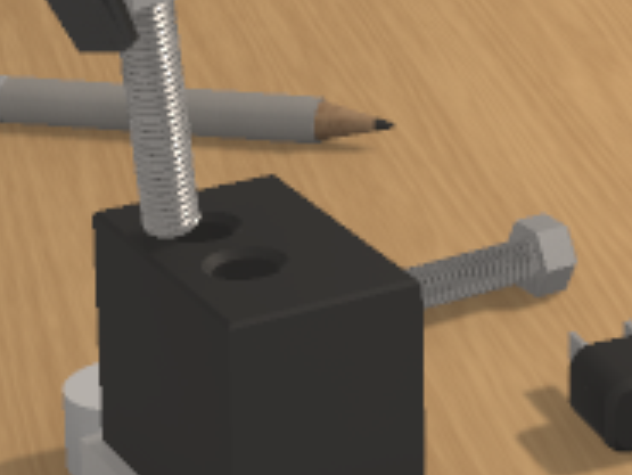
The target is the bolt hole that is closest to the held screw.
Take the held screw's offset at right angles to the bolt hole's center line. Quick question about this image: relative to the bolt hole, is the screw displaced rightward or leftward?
It's displaced leftward.
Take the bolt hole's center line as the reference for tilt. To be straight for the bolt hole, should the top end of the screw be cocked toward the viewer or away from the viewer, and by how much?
Away from the viewer, 16°
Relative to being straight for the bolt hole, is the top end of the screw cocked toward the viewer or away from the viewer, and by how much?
Toward the viewer, 16°
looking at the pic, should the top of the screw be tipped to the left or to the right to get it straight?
right
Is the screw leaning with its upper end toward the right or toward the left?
Its upper end is leaning toward the left.
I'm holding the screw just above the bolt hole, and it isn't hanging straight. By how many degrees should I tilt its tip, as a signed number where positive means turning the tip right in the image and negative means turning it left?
-4°
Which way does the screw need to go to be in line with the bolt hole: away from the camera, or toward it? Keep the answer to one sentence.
It needs to go away from the camera.
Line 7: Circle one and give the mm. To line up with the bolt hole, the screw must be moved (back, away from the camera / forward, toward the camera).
Back, away from the camera, 3 mm
